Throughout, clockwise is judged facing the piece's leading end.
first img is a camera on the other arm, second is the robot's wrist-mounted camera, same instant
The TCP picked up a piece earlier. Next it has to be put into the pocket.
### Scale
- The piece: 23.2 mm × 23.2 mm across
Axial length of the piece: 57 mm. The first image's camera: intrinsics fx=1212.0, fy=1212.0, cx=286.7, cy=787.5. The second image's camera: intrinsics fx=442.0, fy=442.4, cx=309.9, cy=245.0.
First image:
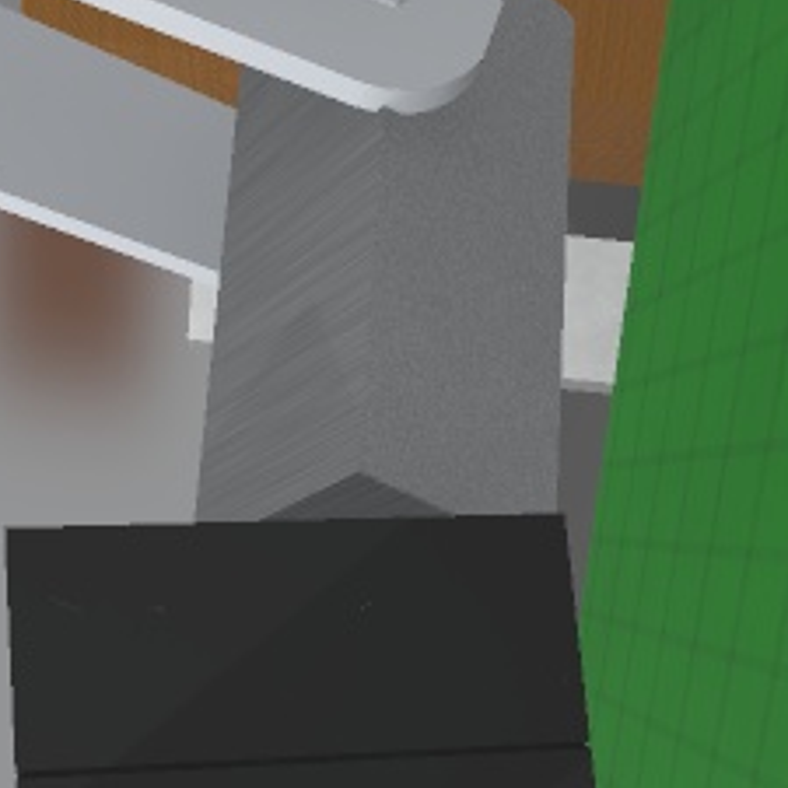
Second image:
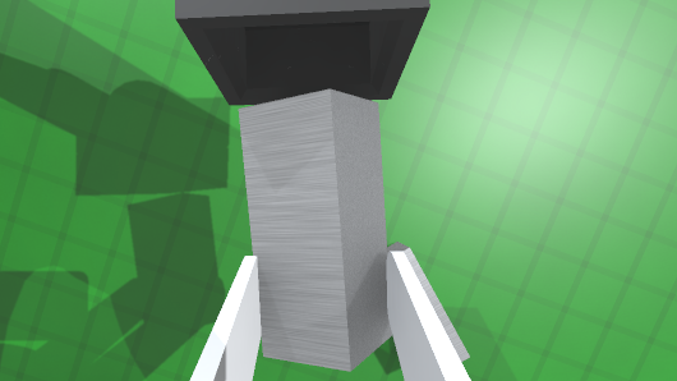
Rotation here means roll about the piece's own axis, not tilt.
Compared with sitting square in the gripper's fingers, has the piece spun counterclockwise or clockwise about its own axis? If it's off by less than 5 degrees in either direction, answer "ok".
Clockwise

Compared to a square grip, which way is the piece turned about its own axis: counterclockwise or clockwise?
Clockwise
